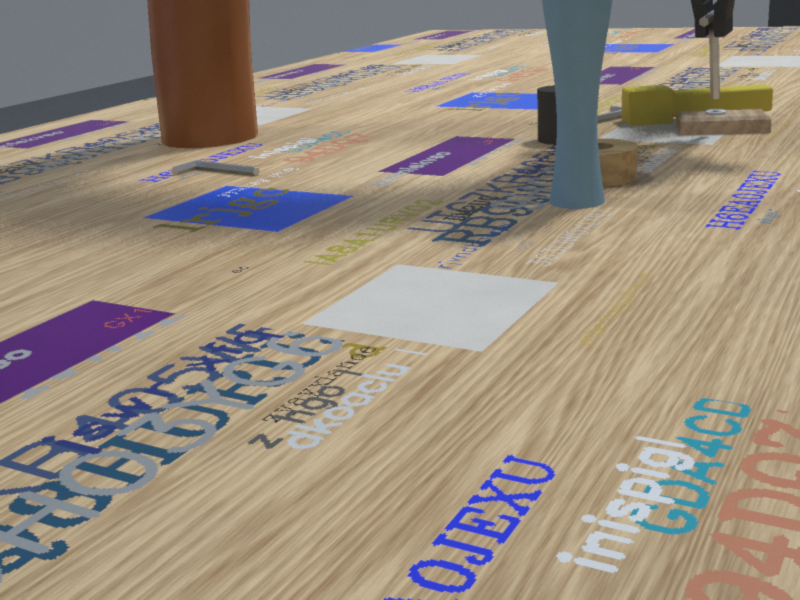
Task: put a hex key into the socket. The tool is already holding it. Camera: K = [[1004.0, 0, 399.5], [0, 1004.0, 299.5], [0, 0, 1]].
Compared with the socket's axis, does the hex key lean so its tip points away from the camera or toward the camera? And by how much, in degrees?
away, 6.3 degrees

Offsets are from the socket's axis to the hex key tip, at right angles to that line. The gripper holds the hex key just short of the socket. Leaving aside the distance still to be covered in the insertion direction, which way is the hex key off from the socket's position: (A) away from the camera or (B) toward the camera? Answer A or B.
B

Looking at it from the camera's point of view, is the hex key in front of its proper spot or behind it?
front

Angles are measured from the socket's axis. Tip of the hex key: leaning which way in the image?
Right

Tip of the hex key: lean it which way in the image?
Left

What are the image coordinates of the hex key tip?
[715, 98]

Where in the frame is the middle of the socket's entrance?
[716, 111]

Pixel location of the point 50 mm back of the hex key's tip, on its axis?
[713, 12]

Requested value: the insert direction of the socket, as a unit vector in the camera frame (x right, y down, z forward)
[0.06, 0.94, 0.34]

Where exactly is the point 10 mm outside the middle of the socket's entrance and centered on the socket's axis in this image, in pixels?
[716, 94]

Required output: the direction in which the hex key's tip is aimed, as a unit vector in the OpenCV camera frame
[0.15, 0.89, 0.42]

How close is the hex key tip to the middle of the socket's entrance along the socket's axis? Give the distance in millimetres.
10.0 mm

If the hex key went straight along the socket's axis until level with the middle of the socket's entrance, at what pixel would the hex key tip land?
[714, 115]
